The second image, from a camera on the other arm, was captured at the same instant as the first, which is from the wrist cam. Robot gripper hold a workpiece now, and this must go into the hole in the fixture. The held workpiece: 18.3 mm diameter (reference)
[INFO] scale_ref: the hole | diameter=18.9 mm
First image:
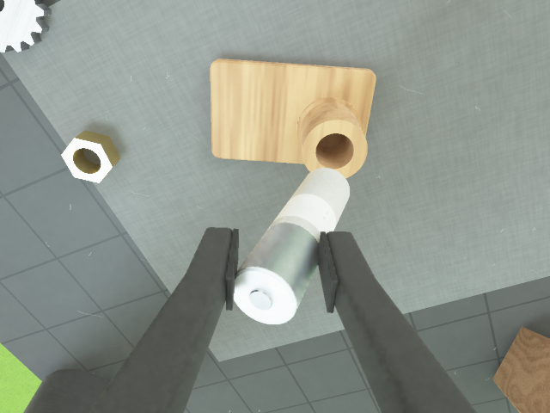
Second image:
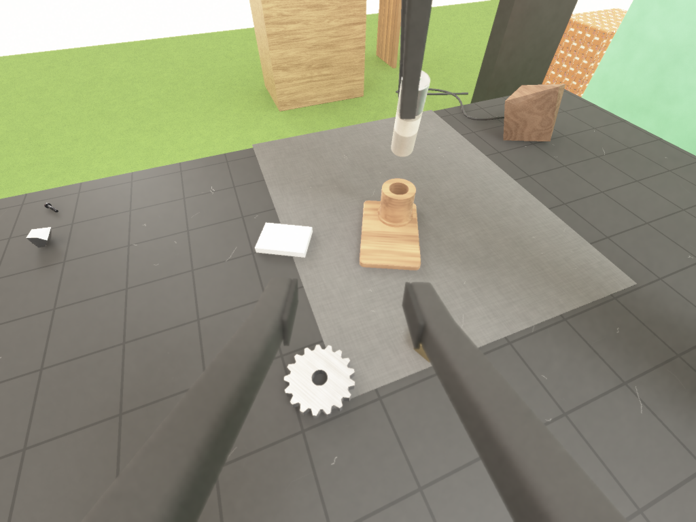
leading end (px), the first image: (326, 189)
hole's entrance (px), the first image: (334, 151)
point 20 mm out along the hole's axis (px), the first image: (339, 168)
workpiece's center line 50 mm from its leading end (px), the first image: (282, 263)
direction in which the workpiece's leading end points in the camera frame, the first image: [0.36, -0.46, 0.81]
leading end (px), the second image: (402, 148)
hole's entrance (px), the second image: (398, 188)
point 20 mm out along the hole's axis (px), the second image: (401, 170)
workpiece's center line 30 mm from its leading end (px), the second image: (407, 120)
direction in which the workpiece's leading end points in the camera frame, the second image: [0.02, 0.35, 0.94]
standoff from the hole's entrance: 47.6 mm
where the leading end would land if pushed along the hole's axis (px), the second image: (395, 194)
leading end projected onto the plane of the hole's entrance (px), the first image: (318, 144)

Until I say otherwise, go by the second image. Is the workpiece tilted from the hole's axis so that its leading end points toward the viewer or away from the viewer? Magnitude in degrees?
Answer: away, 19 deg

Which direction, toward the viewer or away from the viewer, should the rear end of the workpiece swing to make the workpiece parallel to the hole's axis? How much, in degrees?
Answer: away, 19 deg

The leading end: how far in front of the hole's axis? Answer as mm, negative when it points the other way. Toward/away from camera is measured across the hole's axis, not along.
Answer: 8.8

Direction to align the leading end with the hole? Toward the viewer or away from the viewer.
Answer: away

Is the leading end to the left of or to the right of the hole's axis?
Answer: left

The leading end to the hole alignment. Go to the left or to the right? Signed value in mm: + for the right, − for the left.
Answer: 2.2

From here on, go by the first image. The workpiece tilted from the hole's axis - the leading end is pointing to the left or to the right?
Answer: right

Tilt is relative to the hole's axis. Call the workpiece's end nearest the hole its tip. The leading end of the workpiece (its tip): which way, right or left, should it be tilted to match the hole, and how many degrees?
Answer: Left, 18°
